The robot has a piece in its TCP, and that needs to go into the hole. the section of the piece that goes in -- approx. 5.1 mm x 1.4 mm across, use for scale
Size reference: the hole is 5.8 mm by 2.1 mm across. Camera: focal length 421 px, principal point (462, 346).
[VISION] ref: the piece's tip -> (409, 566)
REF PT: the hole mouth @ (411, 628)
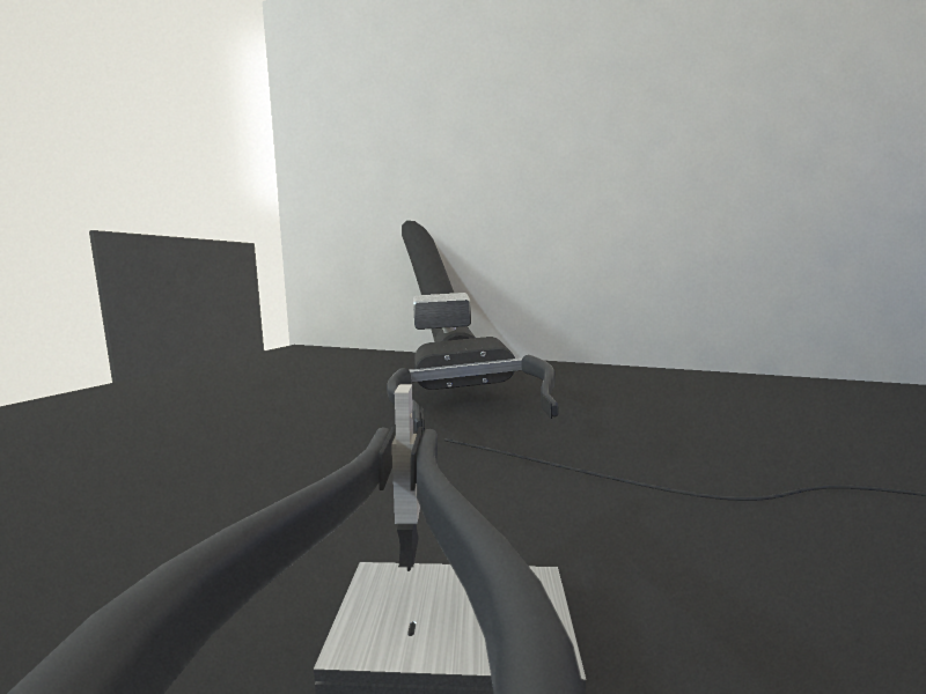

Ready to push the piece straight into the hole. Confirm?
No. Roll the piece 2.8° clockwise, as seen from its upper end. Then guide it straight in.
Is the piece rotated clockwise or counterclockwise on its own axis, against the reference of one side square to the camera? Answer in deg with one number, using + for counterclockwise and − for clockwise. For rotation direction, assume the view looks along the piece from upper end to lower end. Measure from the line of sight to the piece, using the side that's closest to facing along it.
-8.5
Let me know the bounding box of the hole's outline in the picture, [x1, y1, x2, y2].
[407, 621, 415, 635]
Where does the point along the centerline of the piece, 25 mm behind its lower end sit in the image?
(407, 496)
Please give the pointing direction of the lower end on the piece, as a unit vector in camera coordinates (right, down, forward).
[0.01, 0.99, 0.17]
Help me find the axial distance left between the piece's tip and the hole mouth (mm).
24
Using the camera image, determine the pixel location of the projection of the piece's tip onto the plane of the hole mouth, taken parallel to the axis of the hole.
(411, 628)
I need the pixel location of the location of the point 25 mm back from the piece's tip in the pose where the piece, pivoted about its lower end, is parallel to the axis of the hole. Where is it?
(407, 496)
